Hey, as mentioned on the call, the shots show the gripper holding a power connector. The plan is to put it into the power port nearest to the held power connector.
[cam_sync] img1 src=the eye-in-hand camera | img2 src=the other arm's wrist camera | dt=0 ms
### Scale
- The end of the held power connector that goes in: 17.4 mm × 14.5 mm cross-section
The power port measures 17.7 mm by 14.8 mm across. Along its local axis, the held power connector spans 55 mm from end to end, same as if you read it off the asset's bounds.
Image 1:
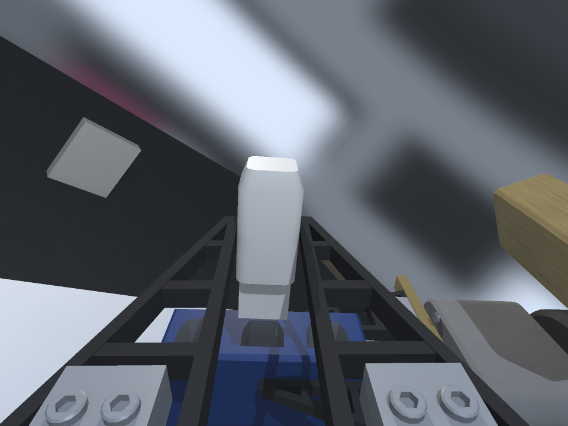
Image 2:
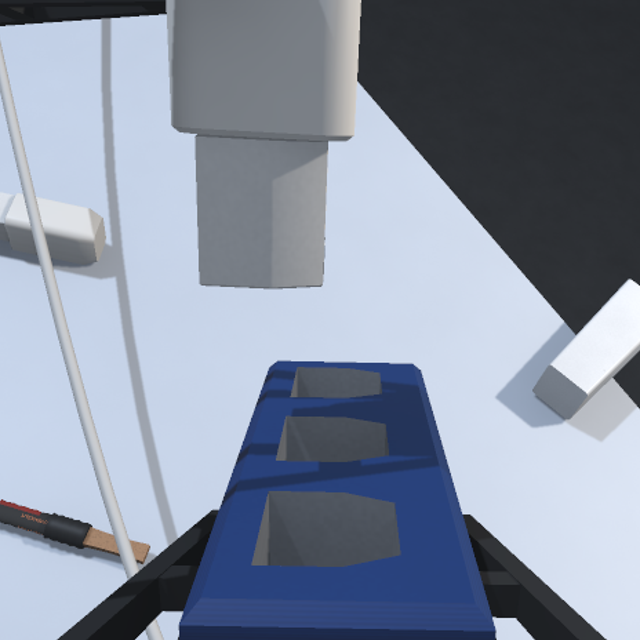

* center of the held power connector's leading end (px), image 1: (263,306)
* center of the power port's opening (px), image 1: (263,333)
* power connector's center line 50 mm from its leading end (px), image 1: (271,179)
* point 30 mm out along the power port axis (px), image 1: (264,274)
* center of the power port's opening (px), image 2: (334,437)
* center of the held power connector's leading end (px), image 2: (266,274)
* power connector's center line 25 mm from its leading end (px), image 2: (267,51)
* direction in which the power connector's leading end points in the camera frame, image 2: [-0.05, 0.90, 0.44]
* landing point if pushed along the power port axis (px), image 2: (270,436)
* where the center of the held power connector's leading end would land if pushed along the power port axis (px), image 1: (262,349)
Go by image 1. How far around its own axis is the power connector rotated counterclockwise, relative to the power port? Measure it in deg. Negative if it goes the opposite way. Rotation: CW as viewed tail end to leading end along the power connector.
1
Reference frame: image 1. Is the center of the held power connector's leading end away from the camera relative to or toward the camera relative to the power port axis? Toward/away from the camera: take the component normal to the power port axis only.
toward
